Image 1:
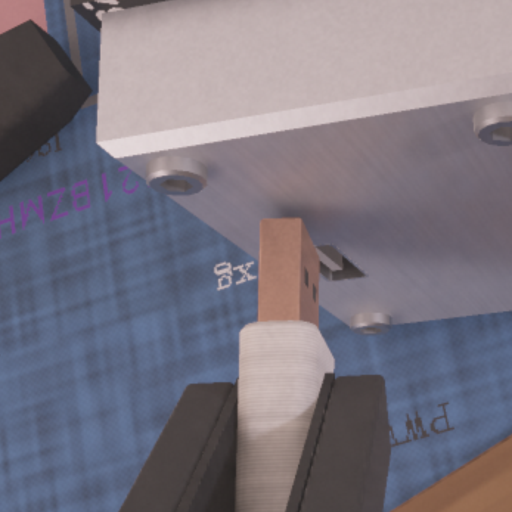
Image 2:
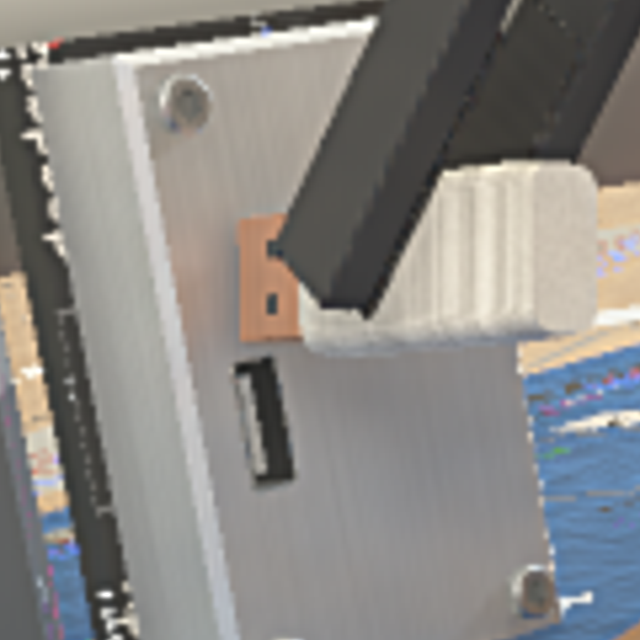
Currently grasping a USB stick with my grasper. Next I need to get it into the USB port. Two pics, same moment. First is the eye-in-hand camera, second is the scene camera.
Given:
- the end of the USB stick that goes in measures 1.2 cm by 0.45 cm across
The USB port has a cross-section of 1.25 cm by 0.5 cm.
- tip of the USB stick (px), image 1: (290, 238)
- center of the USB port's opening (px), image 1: (330, 263)
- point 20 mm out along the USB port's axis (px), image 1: (332, 423)
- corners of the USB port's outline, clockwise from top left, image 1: (290, 249), (330, 244), (367, 276), (330, 281)
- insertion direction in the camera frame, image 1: [-0.04, -0.96, 0.26]
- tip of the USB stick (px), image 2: (256, 282)
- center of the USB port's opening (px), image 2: (264, 423)
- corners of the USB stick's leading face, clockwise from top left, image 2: (236, 218), (274, 222), (275, 345), (237, 342)
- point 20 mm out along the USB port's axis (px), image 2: (393, 420)
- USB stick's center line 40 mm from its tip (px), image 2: (523, 252)
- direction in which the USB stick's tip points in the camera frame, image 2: [-0.72, -0.03, 0.69]
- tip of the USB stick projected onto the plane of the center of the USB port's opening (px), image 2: (246, 283)
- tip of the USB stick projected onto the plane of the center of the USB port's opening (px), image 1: (290, 224)
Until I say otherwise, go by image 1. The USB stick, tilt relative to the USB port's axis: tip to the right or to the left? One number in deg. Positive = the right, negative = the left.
+1
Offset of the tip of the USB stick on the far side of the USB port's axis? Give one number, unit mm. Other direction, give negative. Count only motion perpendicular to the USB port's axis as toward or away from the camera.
-13.0
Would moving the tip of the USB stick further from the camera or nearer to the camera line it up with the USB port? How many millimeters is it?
further, 13.0 mm
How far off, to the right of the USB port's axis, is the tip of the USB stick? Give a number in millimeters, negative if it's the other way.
-4.5
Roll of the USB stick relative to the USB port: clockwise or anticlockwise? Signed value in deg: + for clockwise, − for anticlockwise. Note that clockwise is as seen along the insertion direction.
+13
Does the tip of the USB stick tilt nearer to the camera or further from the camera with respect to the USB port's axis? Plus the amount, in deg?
further, 1°
